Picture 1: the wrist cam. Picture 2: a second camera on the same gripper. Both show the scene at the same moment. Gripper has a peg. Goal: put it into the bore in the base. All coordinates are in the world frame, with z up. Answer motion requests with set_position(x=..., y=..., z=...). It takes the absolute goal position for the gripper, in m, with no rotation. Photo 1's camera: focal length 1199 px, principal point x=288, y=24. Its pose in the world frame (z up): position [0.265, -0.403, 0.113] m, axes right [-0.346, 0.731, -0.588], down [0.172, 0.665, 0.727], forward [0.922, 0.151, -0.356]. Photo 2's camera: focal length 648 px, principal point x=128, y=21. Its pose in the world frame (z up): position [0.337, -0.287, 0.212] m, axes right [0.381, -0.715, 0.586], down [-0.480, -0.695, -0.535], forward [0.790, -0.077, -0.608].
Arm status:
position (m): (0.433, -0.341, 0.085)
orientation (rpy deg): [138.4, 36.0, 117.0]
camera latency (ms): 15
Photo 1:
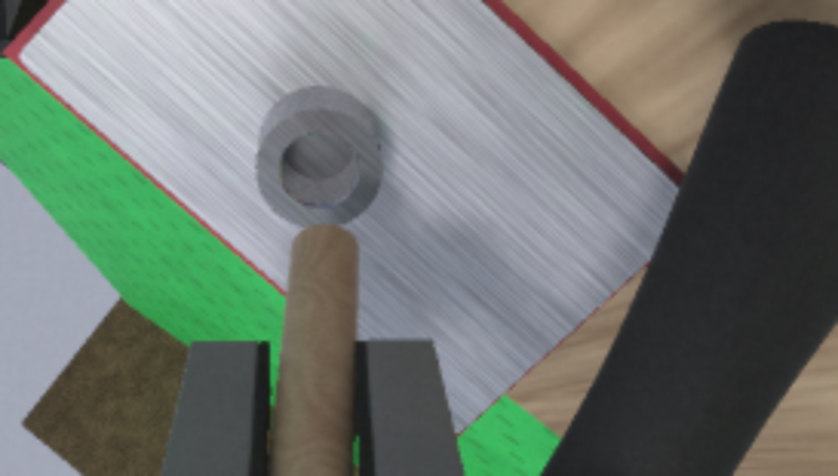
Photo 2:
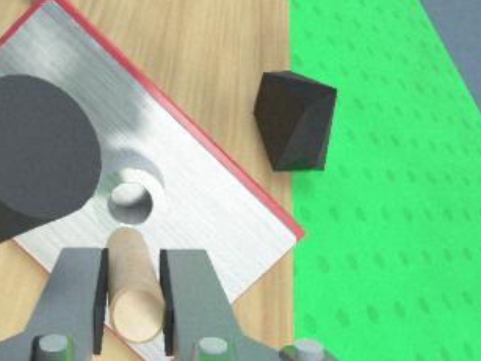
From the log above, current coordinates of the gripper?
(0.433, -0.341, 0.085)
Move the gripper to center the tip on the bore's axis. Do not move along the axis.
set_position(x=0.433, y=-0.342, z=0.085)
